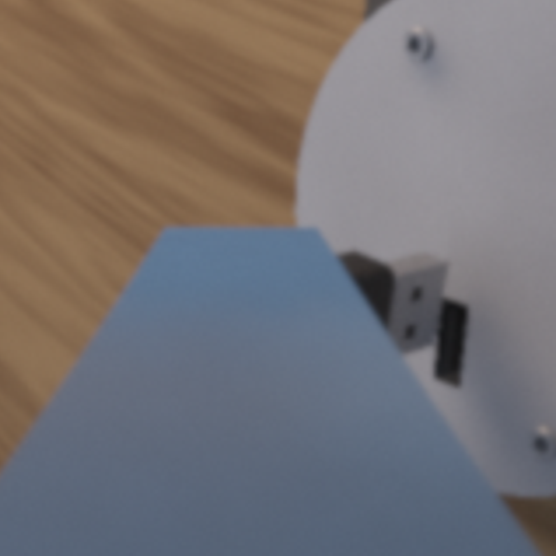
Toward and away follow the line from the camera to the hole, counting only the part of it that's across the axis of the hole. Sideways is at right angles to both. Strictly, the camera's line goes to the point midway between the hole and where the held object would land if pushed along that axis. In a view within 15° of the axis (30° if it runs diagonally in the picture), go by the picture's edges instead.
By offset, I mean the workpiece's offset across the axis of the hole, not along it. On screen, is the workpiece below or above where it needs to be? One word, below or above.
above
